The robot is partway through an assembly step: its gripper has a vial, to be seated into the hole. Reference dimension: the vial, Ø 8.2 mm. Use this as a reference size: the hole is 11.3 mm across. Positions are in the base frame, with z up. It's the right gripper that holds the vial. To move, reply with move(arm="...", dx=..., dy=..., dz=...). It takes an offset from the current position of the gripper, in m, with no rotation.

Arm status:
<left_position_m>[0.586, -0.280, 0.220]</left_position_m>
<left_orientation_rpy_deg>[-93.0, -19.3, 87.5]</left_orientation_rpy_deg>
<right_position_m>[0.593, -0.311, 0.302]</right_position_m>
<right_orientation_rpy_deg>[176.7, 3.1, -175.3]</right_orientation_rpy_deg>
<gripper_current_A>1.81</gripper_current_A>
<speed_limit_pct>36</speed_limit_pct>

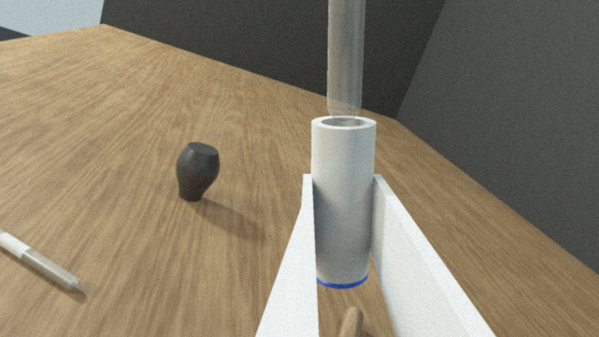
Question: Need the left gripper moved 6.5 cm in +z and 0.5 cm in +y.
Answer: move(arm="left", dx=0.000, dy=0.005, dz=0.065)
